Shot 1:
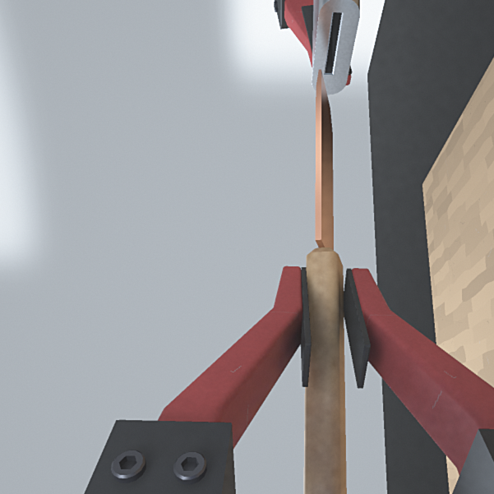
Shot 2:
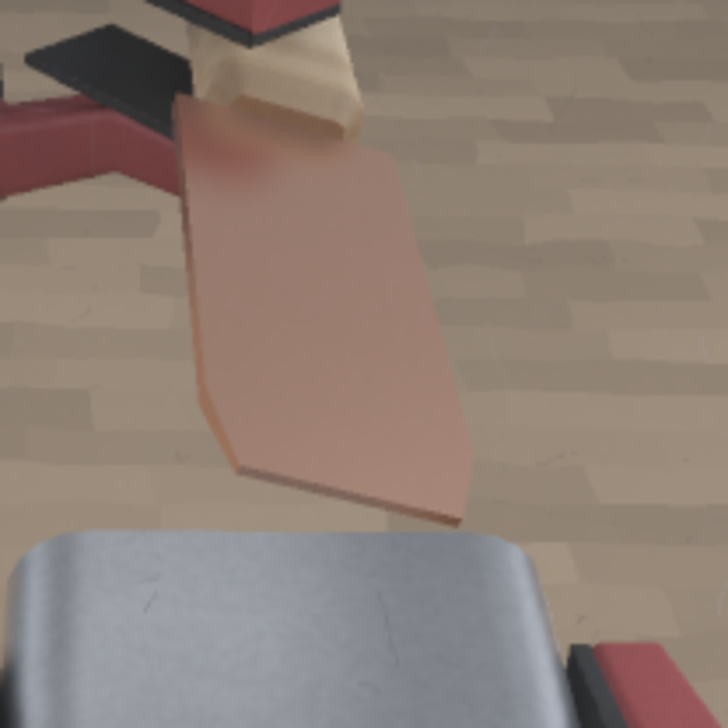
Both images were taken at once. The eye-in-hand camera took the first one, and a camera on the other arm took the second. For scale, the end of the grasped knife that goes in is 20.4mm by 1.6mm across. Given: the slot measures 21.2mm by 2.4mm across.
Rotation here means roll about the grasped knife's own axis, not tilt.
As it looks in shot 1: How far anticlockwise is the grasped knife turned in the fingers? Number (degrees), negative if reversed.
16
